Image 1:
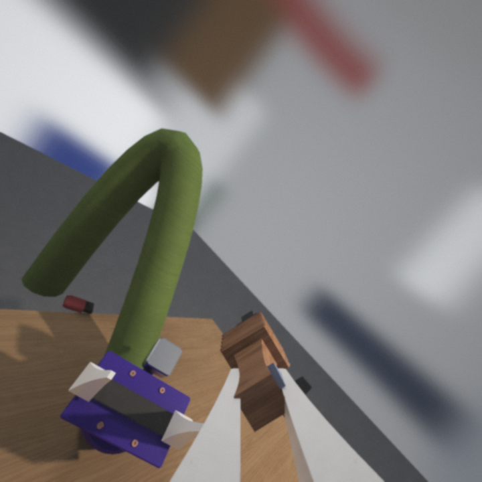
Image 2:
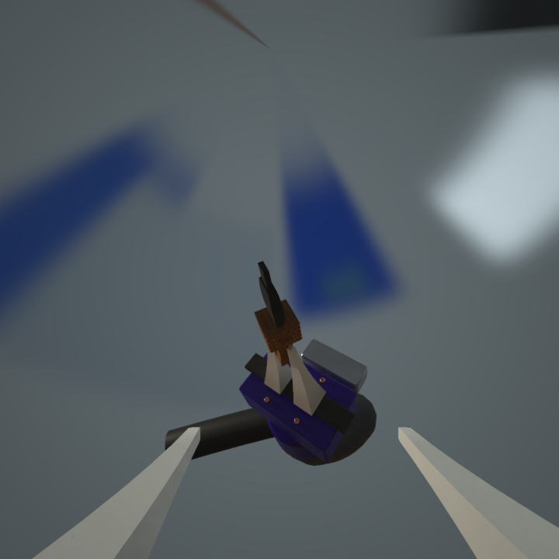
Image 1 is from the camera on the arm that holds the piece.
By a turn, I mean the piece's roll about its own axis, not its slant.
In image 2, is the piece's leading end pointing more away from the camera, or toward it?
toward

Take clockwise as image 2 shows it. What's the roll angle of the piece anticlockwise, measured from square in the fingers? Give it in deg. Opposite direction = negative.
-31

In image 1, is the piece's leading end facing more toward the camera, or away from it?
away
